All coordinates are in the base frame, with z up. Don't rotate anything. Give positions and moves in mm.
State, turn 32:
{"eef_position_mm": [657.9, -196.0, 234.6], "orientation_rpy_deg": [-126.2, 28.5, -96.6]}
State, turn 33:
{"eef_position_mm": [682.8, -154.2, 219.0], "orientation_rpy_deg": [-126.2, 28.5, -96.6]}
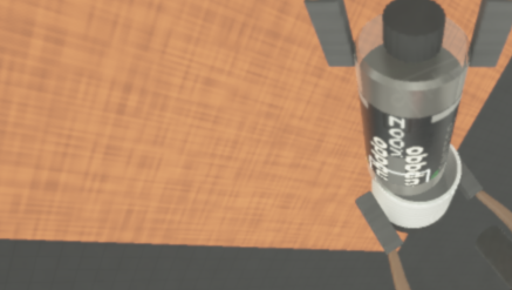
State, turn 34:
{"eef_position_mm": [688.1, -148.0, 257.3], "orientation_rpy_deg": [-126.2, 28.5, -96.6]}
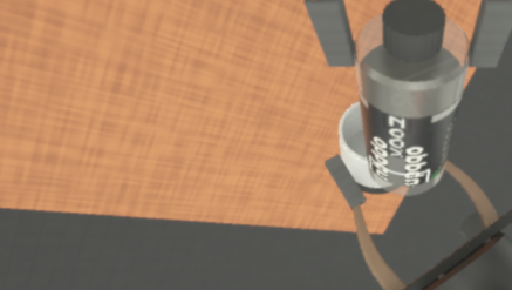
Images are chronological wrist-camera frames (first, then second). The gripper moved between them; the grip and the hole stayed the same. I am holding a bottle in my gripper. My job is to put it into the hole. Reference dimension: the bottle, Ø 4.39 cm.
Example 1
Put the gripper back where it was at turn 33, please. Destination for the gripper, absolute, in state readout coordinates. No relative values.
[682.8, -154.2, 219.0]
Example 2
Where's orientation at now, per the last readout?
[-126.2, 28.5, -96.6]
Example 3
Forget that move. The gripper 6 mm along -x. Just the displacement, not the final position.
[-6.0, 0.0, 0.0]
